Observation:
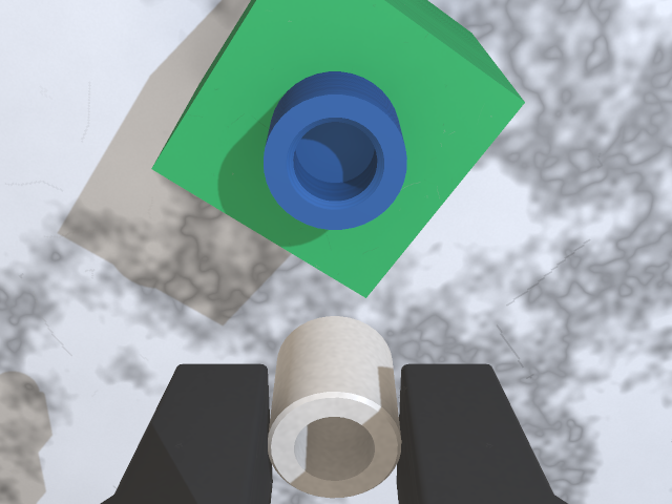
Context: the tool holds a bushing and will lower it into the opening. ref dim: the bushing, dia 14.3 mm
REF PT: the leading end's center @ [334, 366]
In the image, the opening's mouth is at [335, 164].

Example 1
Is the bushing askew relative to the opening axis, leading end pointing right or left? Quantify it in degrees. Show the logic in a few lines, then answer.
Leading end at [334, 366]
10 mm back along its center line: [334, 416]
If it were straight, that would be at [334, 417]
The difference has a component of 0.5 px left
At about 8.88 px/mm, that's 0.5 / 8.88 = 0.1 mm
Its rear end leans asin(0.1 / 10) = 1° that way, so its leading end points right
=> Right, 1°
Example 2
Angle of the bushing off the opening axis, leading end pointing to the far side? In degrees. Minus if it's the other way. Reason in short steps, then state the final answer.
Leading end at [334, 366]
10 mm back along its center line: [334, 416]
If it were straight, that would be at [334, 417]
The difference has a component of 0.9 px to the near side
At about 7.11 px/mm, that's 0.9 / 7.11 = 0.1 mm
Its rear end leans asin(0.1 / 10) = 1° that way, so its leading end points to the far side
=> 1
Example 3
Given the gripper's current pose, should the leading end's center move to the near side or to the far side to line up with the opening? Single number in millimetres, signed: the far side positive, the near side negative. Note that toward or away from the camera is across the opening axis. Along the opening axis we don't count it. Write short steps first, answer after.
Leading end at [334, 366], opening at [335, 164]
Gap along the axis ≈ 70.6 mm
Pushed straight in, it lands at [333, 165]
Its miss has a component of 0.1 px to the far side
Scale that way ≈ 4.65 px/mm
Offset = 0.1 / 4.65 = 0.0 mm
=> 0.0
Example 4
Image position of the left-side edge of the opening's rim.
[292, 165]
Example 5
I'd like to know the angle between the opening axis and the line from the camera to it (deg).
21°
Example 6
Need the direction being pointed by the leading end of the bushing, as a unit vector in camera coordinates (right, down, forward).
[0.00, -0.44, 0.90]
